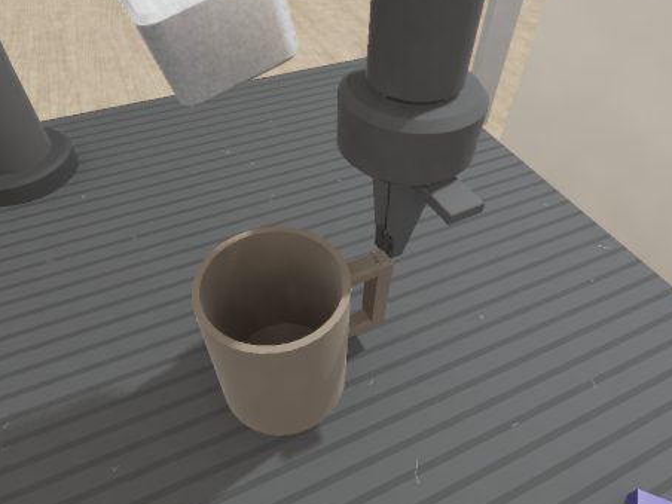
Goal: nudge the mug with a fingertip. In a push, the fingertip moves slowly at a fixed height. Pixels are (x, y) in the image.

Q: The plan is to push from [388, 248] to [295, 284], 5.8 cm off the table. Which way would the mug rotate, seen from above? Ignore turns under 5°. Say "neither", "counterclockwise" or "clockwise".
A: counterclockwise
